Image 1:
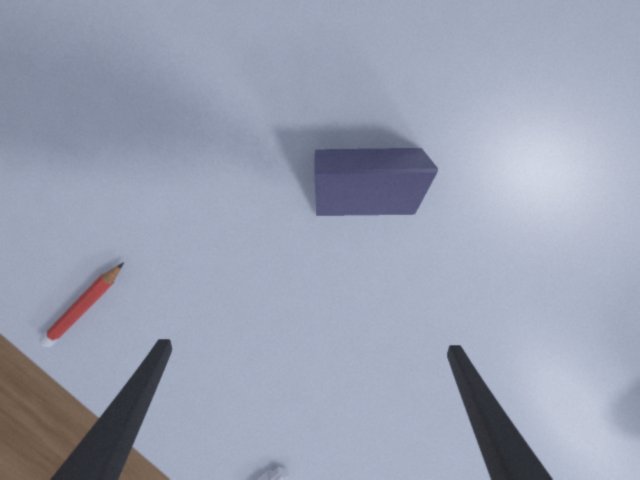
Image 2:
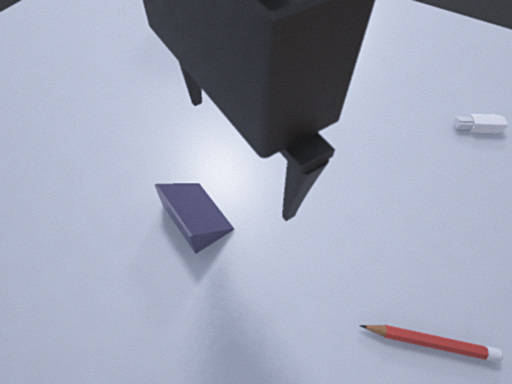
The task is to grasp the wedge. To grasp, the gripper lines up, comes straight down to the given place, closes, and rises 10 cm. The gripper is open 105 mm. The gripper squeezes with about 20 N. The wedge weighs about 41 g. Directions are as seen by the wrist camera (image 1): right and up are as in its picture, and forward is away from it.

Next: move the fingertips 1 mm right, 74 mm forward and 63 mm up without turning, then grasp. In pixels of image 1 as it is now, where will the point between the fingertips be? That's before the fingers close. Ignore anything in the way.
(315, 200)

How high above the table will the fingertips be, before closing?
8 mm

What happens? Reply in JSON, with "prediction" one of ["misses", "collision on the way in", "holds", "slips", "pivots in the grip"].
{"prediction": "collision on the way in"}
